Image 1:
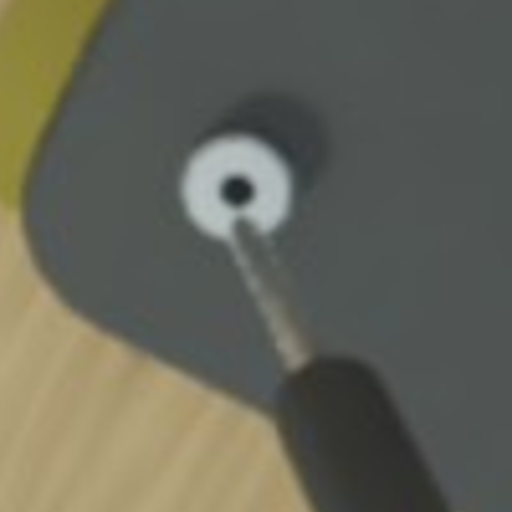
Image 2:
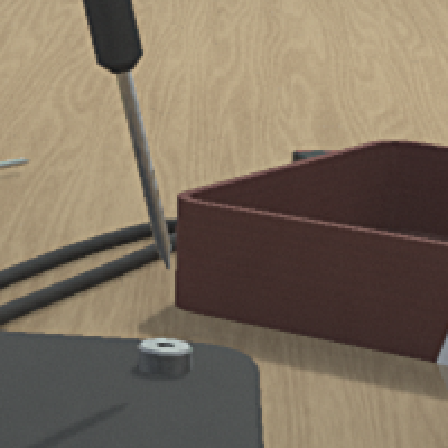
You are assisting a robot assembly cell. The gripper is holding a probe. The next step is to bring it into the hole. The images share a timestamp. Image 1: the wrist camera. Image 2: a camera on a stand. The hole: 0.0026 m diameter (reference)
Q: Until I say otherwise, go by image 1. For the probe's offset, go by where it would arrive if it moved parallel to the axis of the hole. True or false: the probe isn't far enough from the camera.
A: True
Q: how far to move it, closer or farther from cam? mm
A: farther, 2.6 mm
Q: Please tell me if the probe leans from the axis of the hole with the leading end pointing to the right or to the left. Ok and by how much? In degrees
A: 15° left
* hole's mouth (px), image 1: (237, 191)
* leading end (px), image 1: (236, 215)
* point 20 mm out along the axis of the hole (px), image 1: (207, 298)
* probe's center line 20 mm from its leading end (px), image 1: (295, 335)
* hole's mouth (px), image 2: (165, 345)
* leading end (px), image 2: (168, 269)
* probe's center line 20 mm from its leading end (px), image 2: (137, 132)
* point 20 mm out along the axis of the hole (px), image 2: (168, 204)
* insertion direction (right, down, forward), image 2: [-0.02, 1.00, 0.06]
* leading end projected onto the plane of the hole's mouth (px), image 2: (166, 350)
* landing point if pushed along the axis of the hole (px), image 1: (252, 157)
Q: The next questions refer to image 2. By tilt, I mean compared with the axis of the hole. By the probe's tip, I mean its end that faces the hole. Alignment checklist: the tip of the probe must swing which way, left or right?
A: left
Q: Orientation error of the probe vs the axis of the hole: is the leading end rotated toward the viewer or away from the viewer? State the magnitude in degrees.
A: 6° away
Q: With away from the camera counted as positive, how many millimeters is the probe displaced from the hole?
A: -2.6 mm
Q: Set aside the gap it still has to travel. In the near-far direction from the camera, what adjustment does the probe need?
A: Move it farther from the camera.
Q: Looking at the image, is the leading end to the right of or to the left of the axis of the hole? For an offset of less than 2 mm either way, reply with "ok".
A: ok
